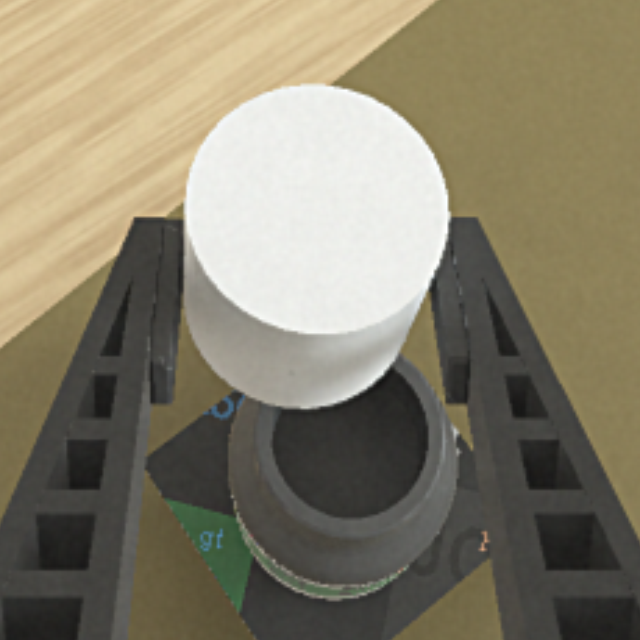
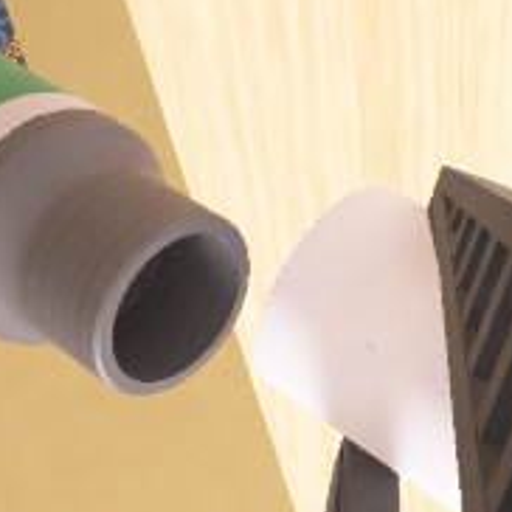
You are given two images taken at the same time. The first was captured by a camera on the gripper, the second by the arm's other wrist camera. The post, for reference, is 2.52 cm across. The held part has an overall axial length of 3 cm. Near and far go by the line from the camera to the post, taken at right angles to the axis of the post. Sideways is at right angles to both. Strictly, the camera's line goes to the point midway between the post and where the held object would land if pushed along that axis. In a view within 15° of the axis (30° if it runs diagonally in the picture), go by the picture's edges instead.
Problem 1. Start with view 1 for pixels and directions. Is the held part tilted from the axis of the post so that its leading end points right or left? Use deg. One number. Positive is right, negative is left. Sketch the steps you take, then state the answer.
Leading end at [298, 292]
20 mm back along its center line: [310, 235]
If it were straight, that would be at [300, 252]
The difference has a component of 10.4 px right
At about 8.49 px/mm, that's 10.4 / 8.49 = 1.2 mm
Its tail end leans asin(1.2 / 20) = 3° that way, so its leading end points left
So: -3
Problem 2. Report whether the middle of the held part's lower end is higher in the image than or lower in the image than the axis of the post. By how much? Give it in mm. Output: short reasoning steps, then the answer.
Leading end at [298, 292], post at [349, 434]
Gap along the axis ≈ 9.8 mm
Pushed straight on, it lands at [297, 309]
Its miss has a component of 124.5 px up in the image
Scale that way ≈ 7.72 px/mm
Offset = 124.5 / 7.72 = 16.1 mm
So: 16.1 mm higher
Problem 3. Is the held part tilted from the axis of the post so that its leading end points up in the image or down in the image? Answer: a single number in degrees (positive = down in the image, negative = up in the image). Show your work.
Leading end at [298, 292]
20 mm back along its center line: [310, 235]
If it were straight, that would be at [300, 252]
The difference has a component of 16.6 px up in the image
At about 8.38 px/mm, that's 16.6 / 8.38 = 2.0 mm
Its tail end leans asin(2.0 / 20) = 6° that way, so its leading end points down in the image
So: +6
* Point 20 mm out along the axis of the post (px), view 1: [357, 408]
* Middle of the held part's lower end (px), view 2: [332, 286]
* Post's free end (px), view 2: [179, 308]
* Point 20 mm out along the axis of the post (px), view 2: [293, 385]
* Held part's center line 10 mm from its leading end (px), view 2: [393, 324]
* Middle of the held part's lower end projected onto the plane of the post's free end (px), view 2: [279, 255]
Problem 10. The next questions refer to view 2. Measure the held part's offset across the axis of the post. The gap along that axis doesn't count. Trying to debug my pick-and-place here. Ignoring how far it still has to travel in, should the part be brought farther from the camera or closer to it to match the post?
Closer
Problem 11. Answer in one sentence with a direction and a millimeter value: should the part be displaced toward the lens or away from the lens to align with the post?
It should be displaced 12.1 mm toward the lens.
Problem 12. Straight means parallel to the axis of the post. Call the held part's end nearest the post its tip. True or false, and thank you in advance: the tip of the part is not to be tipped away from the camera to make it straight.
False
